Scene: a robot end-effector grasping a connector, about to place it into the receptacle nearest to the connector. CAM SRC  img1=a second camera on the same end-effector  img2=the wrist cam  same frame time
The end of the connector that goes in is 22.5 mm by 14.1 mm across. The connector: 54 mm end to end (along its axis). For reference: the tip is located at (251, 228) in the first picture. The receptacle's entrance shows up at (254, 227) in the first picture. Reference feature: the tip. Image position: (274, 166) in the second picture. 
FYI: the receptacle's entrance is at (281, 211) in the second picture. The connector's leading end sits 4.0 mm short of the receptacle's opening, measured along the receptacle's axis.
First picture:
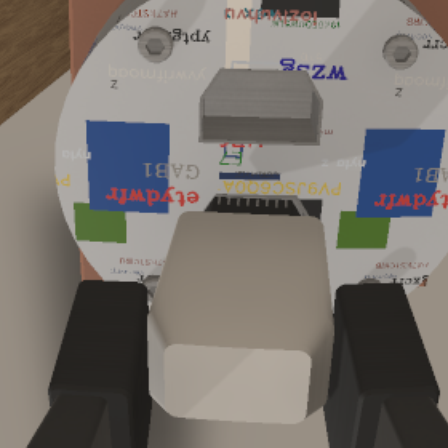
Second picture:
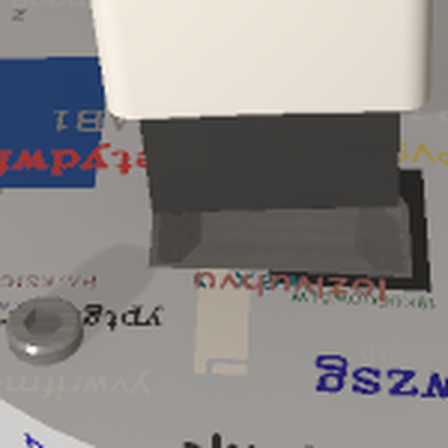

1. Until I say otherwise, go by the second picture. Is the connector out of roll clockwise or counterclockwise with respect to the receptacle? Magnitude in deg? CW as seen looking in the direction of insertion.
counterclockwise, 1°
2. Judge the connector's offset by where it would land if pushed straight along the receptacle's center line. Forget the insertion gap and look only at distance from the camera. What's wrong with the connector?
Too far from the camera.
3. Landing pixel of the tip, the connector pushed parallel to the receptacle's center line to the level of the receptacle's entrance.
(273, 195)
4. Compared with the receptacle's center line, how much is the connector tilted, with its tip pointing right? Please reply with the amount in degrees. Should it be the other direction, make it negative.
5
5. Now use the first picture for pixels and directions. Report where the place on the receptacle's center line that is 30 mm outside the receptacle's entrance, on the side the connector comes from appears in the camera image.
(260, 314)
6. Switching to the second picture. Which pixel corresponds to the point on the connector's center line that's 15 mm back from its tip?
(266, 35)
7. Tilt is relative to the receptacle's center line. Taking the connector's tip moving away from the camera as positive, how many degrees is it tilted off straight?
-6°
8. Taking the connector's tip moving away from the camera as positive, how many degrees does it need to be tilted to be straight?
6°
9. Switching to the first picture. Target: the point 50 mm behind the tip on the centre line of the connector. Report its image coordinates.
(237, 370)
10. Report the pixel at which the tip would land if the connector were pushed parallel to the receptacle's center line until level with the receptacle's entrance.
(251, 218)
